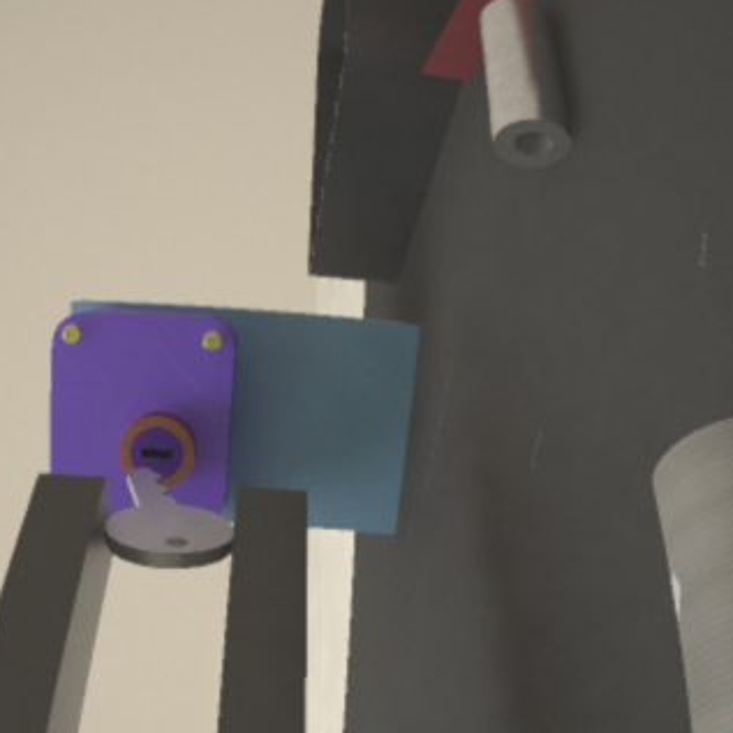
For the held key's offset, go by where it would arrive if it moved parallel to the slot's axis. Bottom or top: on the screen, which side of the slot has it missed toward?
top

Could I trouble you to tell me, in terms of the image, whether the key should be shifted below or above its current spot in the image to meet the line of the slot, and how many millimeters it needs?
Below, 1.1 mm

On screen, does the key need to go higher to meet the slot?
No

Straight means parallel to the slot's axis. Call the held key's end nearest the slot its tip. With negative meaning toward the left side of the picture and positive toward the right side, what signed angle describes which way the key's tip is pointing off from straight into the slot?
-16°

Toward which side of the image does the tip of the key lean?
Left

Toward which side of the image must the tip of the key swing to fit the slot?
Right

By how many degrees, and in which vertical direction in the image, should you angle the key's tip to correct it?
5° down

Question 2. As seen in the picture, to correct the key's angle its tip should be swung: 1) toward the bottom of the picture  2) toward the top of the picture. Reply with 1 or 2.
1
